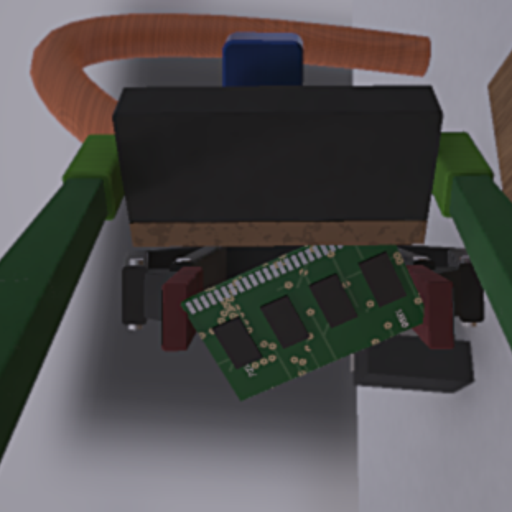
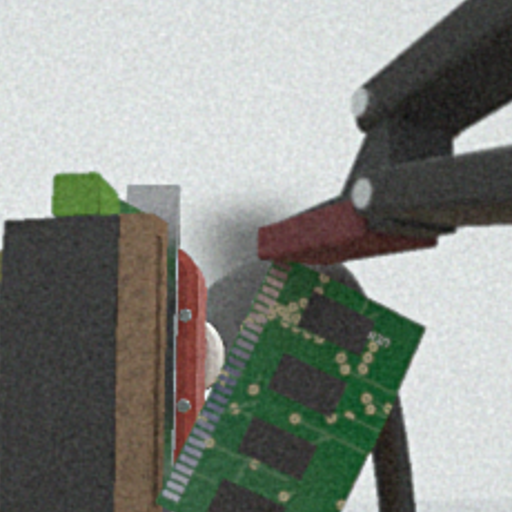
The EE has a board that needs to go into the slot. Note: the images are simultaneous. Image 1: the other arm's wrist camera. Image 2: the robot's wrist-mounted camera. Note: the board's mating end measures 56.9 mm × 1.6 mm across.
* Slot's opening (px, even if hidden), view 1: [278, 228]
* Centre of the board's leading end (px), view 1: [279, 258]
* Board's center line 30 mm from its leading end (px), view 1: [326, 345]
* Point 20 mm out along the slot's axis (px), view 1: [279, 288]
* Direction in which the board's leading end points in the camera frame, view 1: [-0.42, -0.84, -0.33]
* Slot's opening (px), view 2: [157, 374]
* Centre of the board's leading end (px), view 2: [216, 377]
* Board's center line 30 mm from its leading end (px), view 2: [347, 440]
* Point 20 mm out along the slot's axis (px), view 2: [249, 376]
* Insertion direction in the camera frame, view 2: [-0.97, -0.01, 0.26]
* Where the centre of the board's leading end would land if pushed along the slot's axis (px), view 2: [150, 375]
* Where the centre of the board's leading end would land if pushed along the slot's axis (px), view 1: [279, 216]

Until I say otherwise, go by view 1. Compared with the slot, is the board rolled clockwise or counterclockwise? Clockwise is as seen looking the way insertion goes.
Clockwise

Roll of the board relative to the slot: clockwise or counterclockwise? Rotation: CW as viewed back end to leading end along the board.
Clockwise

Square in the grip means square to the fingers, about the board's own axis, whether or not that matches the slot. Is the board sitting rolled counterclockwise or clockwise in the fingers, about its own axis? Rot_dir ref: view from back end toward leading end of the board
Clockwise

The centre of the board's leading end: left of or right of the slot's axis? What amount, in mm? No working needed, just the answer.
Right, 0.1 mm

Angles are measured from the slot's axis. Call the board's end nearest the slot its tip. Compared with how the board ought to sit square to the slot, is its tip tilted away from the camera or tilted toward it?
Away from the camera

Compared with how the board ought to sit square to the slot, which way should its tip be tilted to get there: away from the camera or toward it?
Toward it

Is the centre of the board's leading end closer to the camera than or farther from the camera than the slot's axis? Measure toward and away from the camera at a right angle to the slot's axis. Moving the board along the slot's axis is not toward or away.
Farther

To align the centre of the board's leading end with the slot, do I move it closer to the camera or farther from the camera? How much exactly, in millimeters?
Closer, 4.7 mm

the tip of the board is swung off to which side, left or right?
left
